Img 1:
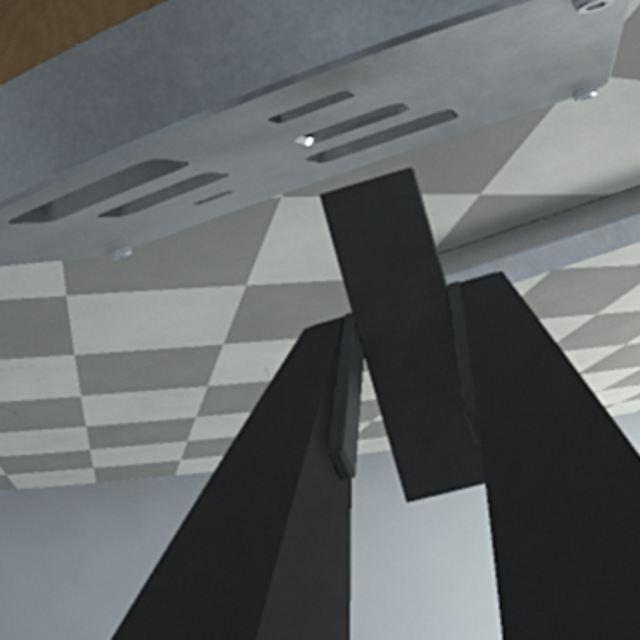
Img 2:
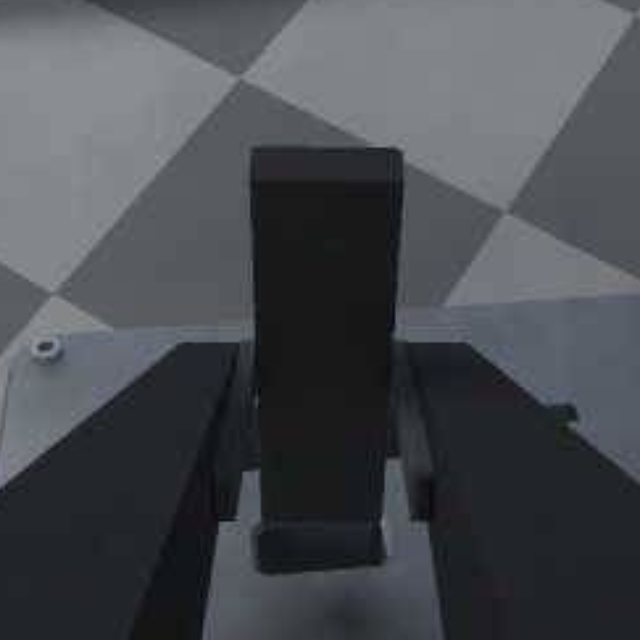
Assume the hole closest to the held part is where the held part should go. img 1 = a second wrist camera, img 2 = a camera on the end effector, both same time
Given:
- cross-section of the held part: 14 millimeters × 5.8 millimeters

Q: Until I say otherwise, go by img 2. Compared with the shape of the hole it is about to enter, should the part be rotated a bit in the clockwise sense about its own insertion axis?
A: No
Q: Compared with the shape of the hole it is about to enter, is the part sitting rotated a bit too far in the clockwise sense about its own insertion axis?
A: Yes
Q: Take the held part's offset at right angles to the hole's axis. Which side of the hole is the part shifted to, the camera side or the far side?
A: The camera side, 2 mm.
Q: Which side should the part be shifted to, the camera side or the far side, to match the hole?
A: The far side, 2 mm.
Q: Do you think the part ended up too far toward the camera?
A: Yes
